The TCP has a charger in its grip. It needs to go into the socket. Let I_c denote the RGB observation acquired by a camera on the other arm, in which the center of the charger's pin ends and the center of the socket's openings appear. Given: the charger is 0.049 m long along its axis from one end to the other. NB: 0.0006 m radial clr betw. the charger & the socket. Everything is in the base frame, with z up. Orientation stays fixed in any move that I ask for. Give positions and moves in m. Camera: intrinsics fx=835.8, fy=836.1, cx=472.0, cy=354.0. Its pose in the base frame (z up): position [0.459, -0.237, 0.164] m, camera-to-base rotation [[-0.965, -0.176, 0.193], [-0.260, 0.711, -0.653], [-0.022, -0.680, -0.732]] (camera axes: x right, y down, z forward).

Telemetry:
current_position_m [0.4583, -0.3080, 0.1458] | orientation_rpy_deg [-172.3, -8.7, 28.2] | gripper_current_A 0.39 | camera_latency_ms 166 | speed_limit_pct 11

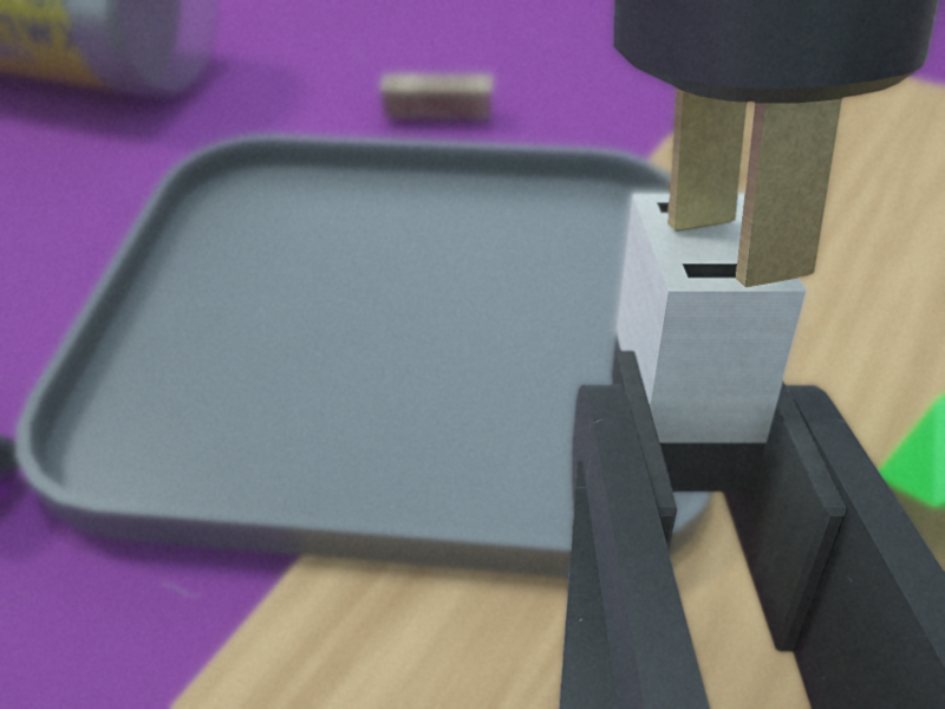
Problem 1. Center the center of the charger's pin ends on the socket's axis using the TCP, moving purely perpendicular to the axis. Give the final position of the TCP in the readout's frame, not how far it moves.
[0.4604, -0.3119, 0.1449]
